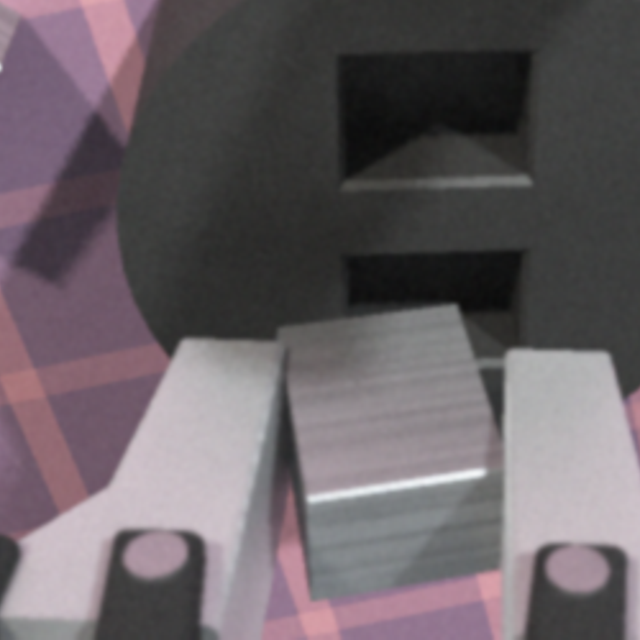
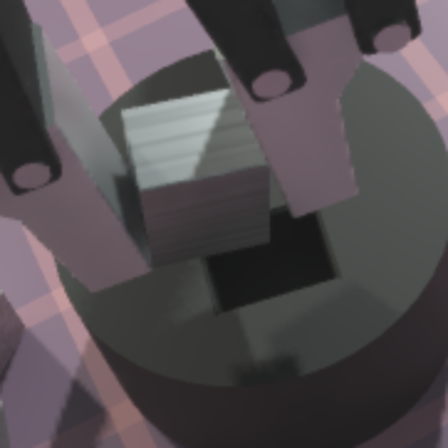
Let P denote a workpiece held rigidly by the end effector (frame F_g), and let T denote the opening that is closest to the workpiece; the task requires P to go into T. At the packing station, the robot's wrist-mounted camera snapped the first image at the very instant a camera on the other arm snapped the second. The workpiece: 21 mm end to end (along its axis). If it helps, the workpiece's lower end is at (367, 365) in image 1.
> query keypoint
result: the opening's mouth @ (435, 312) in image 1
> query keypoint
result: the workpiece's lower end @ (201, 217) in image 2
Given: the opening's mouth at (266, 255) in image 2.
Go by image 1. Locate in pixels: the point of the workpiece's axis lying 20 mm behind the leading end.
(406, 525)
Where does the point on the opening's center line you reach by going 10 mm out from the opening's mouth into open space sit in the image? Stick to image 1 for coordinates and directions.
(442, 374)
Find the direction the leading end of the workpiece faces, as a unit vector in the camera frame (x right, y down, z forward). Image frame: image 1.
[-0.22, -0.51, 0.83]
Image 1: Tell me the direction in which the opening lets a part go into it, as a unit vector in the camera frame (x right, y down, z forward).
[-0.08, -0.45, 0.89]
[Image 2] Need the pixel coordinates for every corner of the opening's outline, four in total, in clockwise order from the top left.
(198, 234), (311, 200), (336, 275), (218, 311)
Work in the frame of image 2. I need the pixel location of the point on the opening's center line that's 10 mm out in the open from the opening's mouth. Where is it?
(255, 220)
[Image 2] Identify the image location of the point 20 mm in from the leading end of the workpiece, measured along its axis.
(194, 141)
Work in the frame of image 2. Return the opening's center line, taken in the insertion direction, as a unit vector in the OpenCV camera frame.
[0.08, 0.58, 0.81]
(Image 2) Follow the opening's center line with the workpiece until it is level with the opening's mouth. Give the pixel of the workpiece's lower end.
(215, 255)
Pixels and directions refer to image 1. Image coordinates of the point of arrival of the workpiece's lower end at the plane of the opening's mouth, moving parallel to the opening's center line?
(364, 295)
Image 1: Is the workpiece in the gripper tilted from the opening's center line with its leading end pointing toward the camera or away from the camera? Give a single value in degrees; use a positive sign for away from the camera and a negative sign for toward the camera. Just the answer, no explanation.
-5
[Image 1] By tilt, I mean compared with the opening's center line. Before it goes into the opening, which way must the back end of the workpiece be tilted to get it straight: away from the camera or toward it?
The back end must be tilted 5° toward the camera.
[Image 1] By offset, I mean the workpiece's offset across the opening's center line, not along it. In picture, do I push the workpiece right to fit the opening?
Yes
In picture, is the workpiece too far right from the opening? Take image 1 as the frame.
No
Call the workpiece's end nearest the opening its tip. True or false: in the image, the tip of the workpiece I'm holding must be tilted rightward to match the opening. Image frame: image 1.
True
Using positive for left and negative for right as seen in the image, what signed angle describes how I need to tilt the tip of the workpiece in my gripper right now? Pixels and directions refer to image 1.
-8°
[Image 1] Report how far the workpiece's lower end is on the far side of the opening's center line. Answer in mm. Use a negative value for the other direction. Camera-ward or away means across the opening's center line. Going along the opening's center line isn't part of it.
-3
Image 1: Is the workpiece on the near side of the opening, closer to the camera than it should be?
Yes
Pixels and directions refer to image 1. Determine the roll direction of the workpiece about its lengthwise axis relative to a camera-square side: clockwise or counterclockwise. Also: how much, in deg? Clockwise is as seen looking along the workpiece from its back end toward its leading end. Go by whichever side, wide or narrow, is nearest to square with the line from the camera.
Clockwise, 10 degrees
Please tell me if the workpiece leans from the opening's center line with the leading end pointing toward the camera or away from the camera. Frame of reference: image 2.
Away
